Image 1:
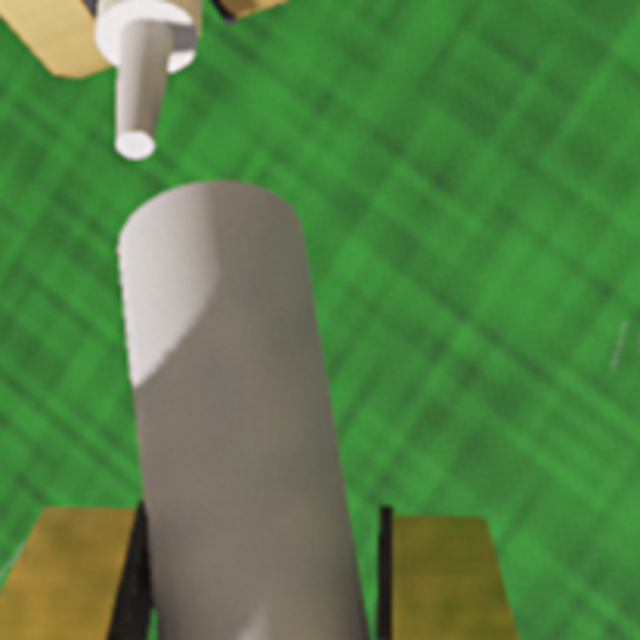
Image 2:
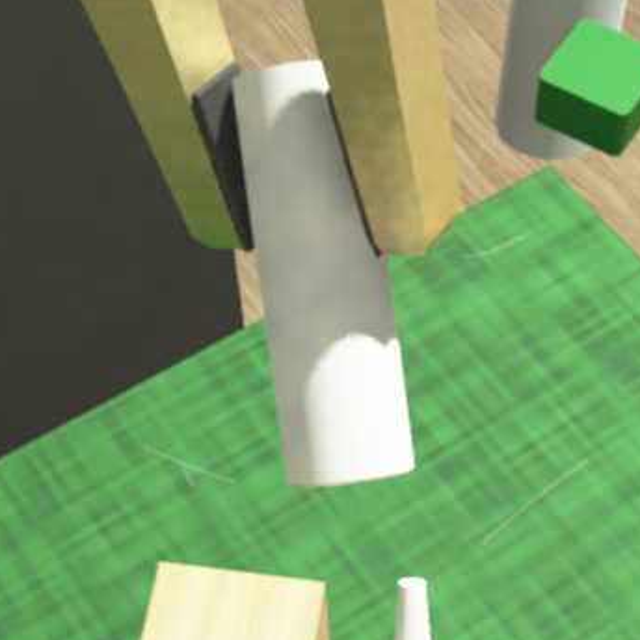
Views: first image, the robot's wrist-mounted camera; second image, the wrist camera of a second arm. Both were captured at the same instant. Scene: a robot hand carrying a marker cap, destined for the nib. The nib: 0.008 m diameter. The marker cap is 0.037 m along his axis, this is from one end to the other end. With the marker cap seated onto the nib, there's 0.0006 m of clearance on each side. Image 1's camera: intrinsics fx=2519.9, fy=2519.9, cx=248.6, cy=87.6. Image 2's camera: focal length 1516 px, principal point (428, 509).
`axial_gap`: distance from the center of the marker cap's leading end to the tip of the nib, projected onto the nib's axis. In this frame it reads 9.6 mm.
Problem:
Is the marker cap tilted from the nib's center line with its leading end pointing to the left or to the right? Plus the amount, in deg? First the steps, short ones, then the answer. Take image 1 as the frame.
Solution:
Leading end at (210, 239)
20 mm back along its center line: (244, 496)
If it were straight, that would be at (189, 492)
The difference has a component of 55.3 px to the right
At about 17.04 px/mm, that's 55.3 / 17.04 = 3.2 mm
Its tail end leans asin(3.2 / 20) = 9° that way, so its leading end points to the left
Answer: 9 degrees left

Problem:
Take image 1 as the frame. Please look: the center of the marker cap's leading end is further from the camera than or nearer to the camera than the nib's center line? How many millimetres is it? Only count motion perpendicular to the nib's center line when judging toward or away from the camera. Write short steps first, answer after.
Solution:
Image 1: leading end at (210, 239), nib at (134, 144)
Image 2: leading end at (350, 477), nib at (412, 582)
Let g be the gap along the axis, d the offset away from image 1's camera, and s the offset to the right in image 1
s ≈ 5.6 mm
In image 1 it looks 5.5 mm out along the axis: 0.72 g + 0.7 d - 0.02 s = 5.5
In image 2 it looks 9.8 mm out along the axis: 0.96 g + 0.22 d + 0.17 s = 9.8
Solving: g = 9.7 mm, d = -1.9 mm
Answer: 1.9 mm nearer
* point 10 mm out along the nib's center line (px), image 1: (121, 255)
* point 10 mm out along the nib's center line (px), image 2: (411, 477)
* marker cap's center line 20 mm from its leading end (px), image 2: (322, 260)
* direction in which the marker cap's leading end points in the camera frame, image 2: [0.12, 0.98, 0.12]
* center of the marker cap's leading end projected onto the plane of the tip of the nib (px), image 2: (352, 577)
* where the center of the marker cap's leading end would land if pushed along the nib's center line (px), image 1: (219, 132)

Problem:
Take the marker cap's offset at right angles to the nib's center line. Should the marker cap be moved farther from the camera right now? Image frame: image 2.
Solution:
No
